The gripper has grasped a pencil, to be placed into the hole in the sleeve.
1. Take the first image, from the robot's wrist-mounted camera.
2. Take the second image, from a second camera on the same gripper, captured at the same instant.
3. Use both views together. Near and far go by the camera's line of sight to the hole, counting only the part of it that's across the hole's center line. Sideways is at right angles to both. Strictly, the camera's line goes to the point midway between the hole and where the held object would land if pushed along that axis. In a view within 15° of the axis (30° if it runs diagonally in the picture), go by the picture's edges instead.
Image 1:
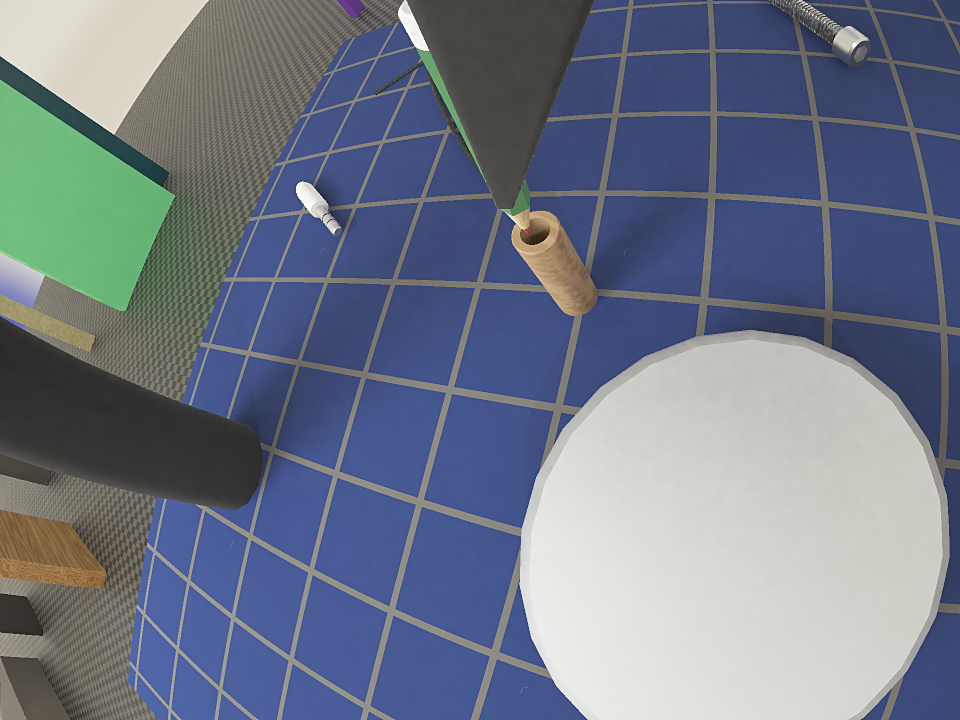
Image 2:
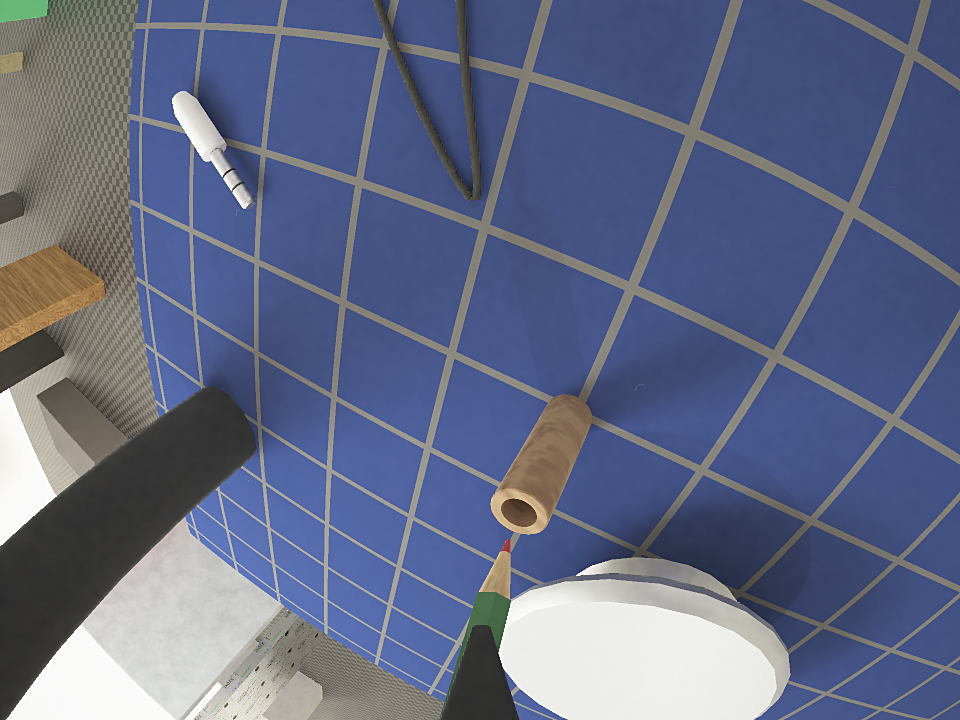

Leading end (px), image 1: (527, 232)
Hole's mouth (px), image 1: (535, 231)
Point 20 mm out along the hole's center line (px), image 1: (510, 195)
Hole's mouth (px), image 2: (518, 513)
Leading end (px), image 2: (508, 539)
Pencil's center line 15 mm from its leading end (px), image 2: (496, 587)
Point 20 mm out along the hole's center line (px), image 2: (489, 567)
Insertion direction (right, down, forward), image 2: [0.40, -0.44, 0.80]
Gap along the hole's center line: 6 mm
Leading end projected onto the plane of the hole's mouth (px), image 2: (517, 523)
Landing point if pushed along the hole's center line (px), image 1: (534, 242)

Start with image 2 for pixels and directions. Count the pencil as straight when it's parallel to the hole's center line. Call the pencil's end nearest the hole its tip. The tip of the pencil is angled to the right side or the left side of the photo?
It is angled to the left side.

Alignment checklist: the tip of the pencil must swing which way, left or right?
right

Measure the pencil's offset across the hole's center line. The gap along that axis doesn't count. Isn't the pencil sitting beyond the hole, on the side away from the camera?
Yes

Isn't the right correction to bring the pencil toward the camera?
Yes

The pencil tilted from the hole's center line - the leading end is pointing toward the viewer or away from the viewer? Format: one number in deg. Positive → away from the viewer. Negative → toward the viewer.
-4

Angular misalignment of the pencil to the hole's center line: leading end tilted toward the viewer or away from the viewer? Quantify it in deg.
4° toward
